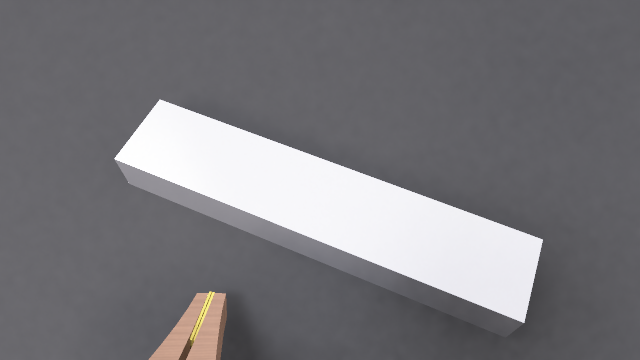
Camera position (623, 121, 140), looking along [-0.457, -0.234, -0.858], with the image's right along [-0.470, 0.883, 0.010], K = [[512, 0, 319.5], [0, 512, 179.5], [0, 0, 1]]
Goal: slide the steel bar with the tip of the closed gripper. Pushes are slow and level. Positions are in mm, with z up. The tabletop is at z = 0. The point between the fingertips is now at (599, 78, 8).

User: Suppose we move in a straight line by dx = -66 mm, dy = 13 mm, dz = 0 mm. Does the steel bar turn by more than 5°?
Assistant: Yes.
